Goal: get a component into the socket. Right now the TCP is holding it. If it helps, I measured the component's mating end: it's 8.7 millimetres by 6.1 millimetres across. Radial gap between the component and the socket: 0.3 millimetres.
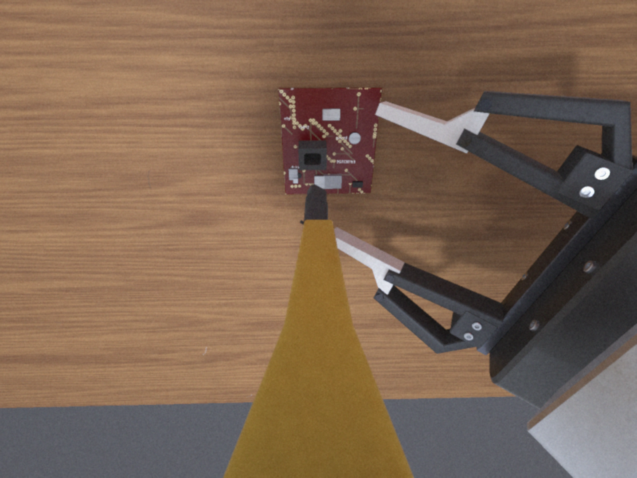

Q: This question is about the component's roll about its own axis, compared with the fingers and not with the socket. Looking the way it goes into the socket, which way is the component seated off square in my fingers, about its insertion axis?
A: Clockwise
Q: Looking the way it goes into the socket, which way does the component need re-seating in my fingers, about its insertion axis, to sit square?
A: Counterclockwise
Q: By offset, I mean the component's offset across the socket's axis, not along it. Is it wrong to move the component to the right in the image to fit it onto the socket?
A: Yes
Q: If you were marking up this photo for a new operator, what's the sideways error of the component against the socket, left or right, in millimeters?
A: Right, 1.7 mm
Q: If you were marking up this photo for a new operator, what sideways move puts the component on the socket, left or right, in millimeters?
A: Left, 1.7 mm
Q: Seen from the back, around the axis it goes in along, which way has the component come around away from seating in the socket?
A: Clockwise
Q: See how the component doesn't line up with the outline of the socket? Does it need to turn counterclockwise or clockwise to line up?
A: counterclockwise
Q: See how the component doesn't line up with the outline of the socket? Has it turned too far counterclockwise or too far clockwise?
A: clockwise
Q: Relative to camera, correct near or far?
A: Near
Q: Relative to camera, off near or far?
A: Far
